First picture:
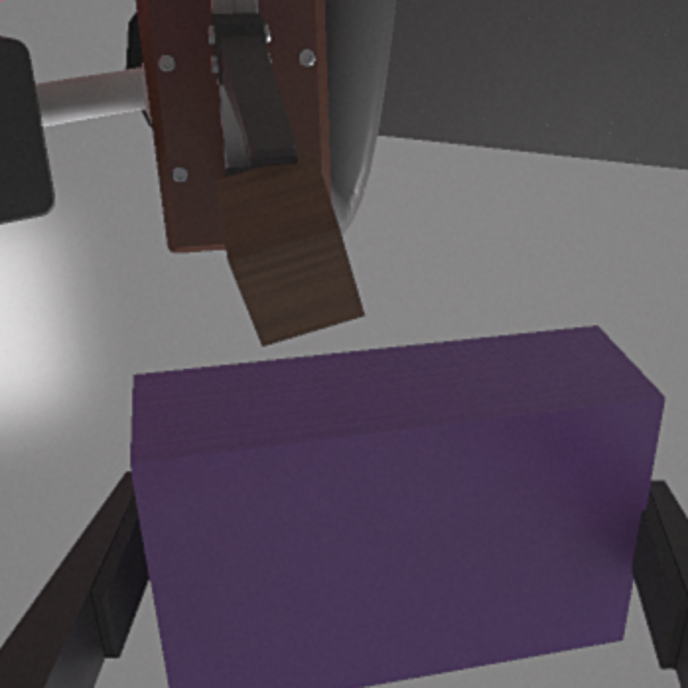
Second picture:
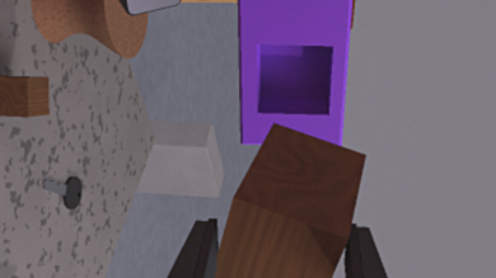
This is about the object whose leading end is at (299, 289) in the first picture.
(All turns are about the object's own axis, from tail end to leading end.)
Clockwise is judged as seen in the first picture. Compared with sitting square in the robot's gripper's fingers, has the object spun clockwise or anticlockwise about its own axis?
anticlockwise
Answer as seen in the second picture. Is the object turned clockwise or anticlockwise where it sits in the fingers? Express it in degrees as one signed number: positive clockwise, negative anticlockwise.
+14
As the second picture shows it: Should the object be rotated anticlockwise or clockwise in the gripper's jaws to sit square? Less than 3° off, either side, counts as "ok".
anticlockwise
